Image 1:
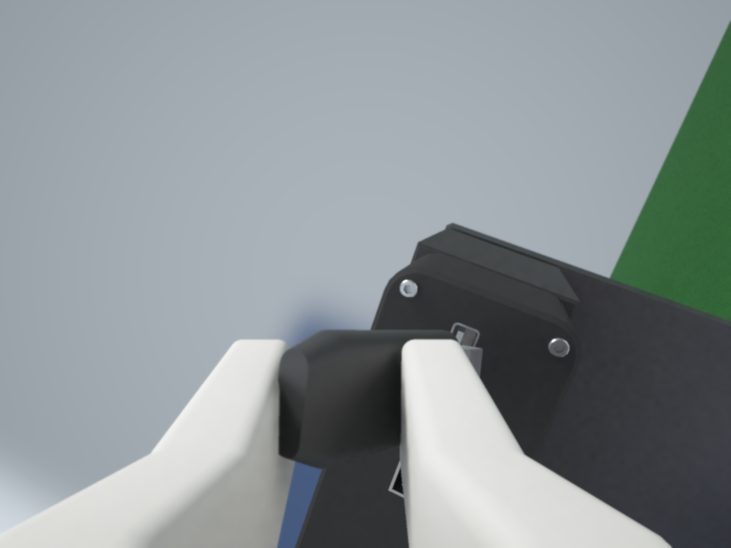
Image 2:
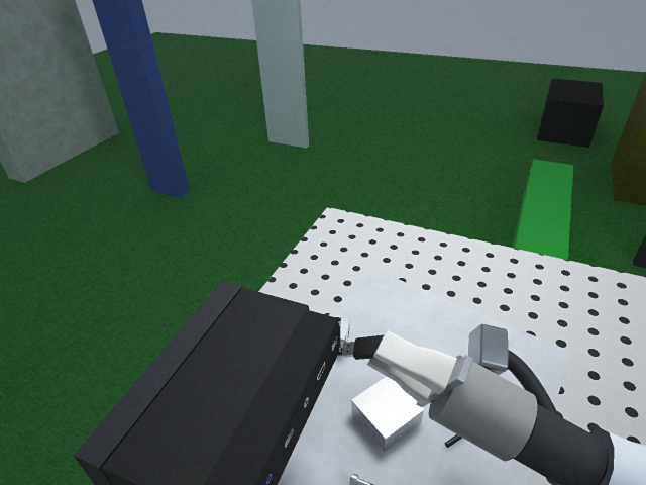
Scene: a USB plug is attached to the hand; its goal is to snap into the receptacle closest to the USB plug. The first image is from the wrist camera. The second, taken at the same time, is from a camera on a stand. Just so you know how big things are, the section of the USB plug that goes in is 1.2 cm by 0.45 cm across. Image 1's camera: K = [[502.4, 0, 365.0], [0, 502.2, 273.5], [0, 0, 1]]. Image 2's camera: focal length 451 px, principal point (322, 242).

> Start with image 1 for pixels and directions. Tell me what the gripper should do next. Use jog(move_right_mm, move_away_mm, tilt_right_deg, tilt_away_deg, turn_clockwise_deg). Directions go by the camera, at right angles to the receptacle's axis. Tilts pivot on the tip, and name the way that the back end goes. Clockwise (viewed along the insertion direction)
jog(-3.9, -0.9, 25, 7, 18)

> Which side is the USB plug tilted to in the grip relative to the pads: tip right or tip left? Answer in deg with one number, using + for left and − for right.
-38.8
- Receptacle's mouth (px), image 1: (456, 353)
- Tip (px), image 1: (470, 376)
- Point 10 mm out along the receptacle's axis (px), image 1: (451, 368)
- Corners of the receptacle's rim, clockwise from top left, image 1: (456, 323), (478, 332), (457, 383), (436, 374)
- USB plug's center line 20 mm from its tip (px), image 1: (416, 384)
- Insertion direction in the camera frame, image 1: [0.28, -0.15, 0.95]
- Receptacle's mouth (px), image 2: (334, 343)
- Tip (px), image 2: (343, 349)
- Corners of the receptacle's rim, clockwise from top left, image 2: (337, 336), (337, 340), (332, 351), (332, 347)
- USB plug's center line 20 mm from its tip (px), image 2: (364, 347)
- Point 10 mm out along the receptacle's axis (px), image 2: (345, 346)
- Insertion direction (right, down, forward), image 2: [-0.93, -0.20, 0.32]
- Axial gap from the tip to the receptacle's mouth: 8.4 mm
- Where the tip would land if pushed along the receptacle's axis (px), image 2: (334, 347)
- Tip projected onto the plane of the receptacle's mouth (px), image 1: (473, 363)
